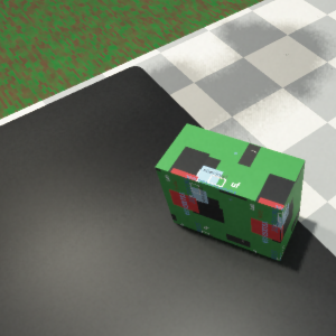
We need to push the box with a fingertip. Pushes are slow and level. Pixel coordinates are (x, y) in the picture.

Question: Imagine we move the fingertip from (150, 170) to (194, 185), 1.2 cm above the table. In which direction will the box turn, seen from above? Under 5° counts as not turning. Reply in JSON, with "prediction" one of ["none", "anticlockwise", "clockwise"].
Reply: {"prediction": "none"}
